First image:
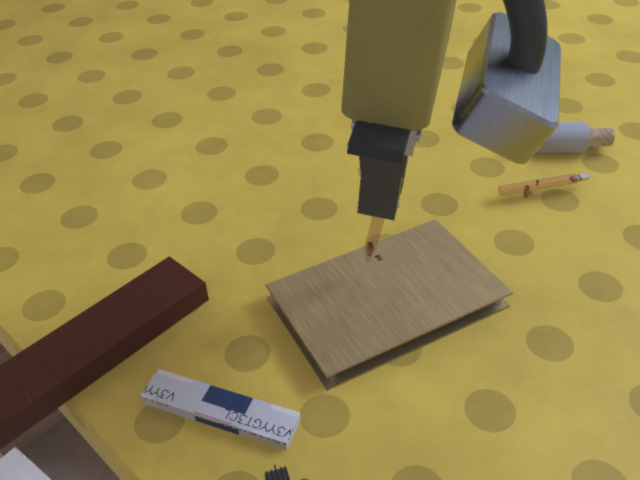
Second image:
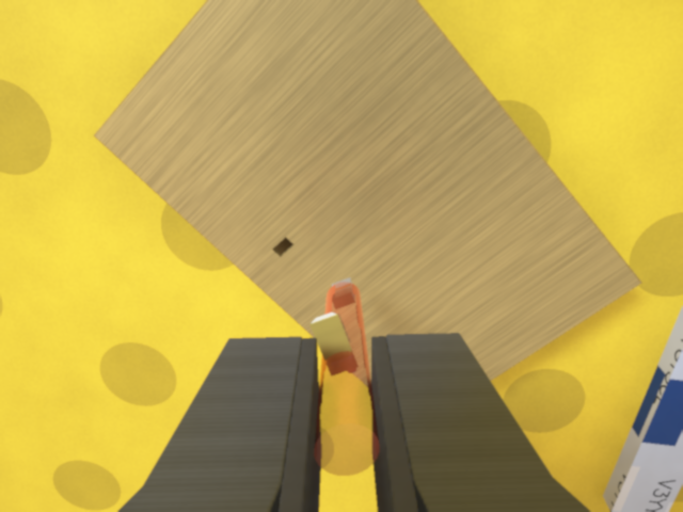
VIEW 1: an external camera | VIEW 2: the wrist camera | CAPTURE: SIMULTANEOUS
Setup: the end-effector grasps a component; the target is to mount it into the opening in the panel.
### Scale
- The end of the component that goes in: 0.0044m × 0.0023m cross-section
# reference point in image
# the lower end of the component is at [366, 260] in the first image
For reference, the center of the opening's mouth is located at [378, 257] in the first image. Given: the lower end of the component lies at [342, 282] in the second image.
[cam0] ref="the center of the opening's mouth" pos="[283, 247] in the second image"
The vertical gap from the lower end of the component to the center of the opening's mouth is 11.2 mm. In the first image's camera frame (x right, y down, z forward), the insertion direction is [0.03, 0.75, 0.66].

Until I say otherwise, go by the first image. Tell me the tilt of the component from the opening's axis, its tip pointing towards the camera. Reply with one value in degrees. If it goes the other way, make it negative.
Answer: -5
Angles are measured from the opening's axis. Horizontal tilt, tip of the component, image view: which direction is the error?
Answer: Left
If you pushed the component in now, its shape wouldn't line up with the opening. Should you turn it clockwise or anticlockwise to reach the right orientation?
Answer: Turn it anticlockwise.
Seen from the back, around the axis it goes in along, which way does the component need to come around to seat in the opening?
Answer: Counterclockwise
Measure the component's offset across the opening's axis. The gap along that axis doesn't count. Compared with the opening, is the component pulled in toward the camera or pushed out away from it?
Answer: Pulled in
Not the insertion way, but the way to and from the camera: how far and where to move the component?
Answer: 14.6 mm farther from the camera
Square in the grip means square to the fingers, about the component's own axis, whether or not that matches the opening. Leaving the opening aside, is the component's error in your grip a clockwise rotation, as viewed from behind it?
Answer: No
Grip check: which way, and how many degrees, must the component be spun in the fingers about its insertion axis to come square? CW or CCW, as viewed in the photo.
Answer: CW 19°
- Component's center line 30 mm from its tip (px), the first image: [376, 223]
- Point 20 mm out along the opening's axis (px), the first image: [379, 232]
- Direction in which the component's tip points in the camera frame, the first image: [-0.12, 0.67, 0.73]
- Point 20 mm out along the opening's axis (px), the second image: [268, 283]
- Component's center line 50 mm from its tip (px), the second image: [345, 387]
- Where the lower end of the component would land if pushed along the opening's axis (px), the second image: [345, 262]
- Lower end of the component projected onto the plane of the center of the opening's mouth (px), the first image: [366, 275]
